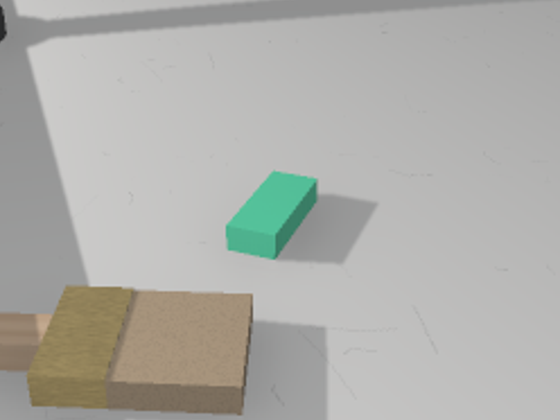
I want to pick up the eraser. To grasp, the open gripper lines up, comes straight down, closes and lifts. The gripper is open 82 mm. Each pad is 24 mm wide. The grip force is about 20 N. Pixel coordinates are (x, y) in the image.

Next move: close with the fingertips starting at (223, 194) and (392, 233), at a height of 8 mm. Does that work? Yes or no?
Yes
